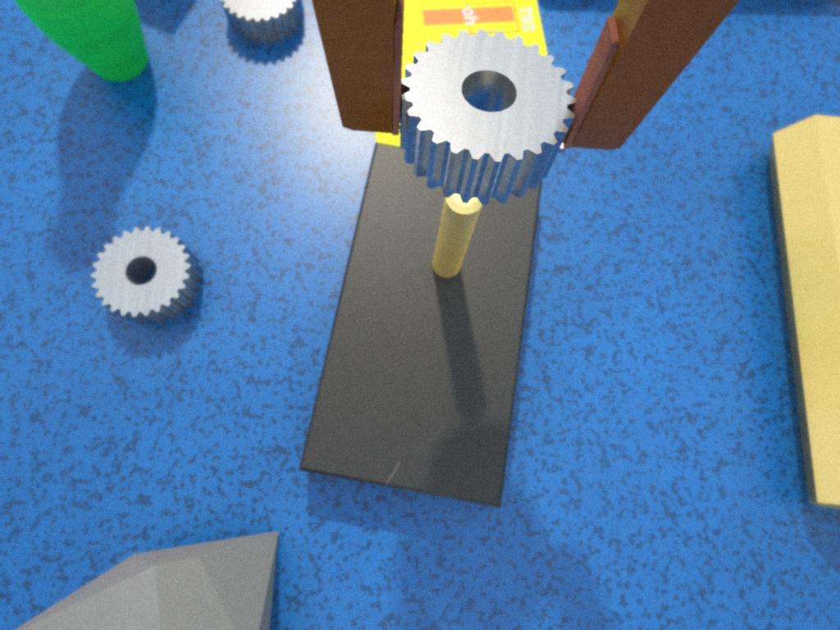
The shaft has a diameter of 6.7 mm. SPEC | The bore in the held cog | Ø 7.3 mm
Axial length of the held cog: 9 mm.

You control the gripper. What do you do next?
Swing the held cog's back end 8 degrees toward the viewer, pivoting on its bottom. Then slide it straight on.
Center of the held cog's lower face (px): (477, 139)
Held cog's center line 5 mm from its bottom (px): (483, 113)
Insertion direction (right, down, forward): [-0.05, 0.26, 0.96]
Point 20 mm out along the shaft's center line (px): (484, 122)
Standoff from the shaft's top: 15.2 mm
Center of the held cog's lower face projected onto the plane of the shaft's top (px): (464, 191)
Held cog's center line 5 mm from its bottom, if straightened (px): (483, 117)
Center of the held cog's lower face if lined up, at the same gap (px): (479, 143)
